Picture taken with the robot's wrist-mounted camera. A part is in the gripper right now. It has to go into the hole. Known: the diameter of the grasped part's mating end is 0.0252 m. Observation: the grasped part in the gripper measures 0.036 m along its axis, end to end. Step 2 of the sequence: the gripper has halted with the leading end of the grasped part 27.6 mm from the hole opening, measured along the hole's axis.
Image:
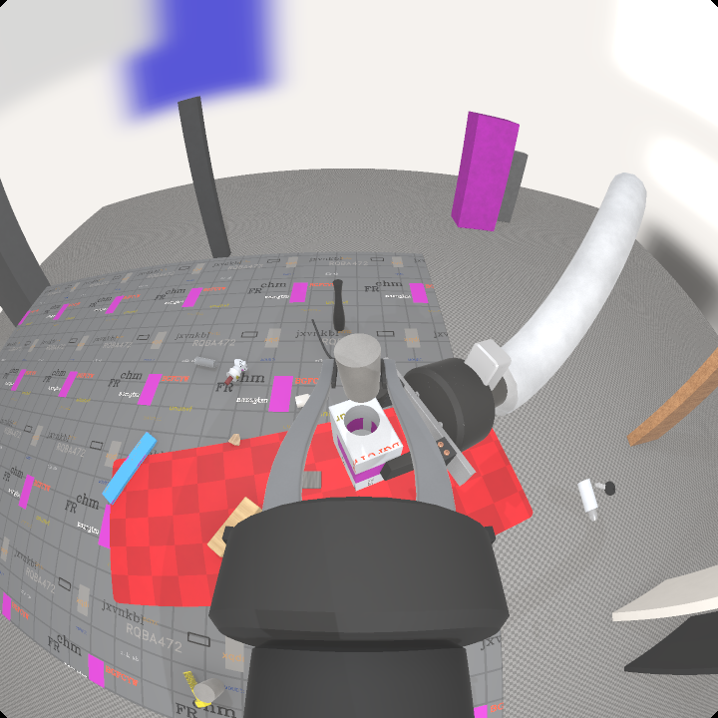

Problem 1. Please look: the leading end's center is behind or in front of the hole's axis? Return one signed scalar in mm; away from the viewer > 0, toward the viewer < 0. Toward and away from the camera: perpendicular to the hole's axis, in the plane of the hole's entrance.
+7.4
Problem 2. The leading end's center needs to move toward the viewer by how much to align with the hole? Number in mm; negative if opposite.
+7.4
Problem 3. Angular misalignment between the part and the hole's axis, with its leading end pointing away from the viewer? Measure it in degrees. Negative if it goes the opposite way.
0
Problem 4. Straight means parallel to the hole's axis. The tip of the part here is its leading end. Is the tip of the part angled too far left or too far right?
Too far right
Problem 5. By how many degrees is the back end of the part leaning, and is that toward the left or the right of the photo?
4°, toward the left.
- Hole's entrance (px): (361, 419)
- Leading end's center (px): (361, 388)
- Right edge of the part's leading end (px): (379, 387)
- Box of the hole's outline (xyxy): [343, 405, 379, 435]
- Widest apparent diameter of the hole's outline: 36 px
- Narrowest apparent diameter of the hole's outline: 31 px
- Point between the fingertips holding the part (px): (358, 360)
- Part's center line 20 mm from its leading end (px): (359, 368)
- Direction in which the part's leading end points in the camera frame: [0.08, 0.67, 0.74]
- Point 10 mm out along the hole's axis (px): (361, 412)
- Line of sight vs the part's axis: 37°
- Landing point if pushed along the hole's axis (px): (361, 411)
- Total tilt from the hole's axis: 4°
